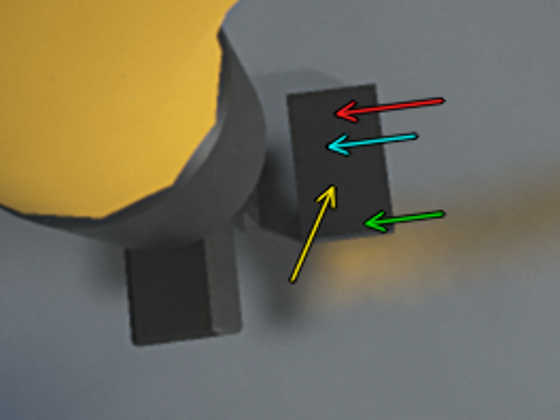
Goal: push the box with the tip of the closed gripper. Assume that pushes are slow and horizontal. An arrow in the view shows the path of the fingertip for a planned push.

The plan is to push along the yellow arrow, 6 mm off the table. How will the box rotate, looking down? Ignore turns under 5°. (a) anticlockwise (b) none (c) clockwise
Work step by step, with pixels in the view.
The push goes from [292, 280] to [332, 188].
In the view, it goes mostly up.
The center of mass is at [340, 164].
The push's line passes through the center of mass.
Pushing up, through the center of mass, slides it with almost no turn.
Answer: b
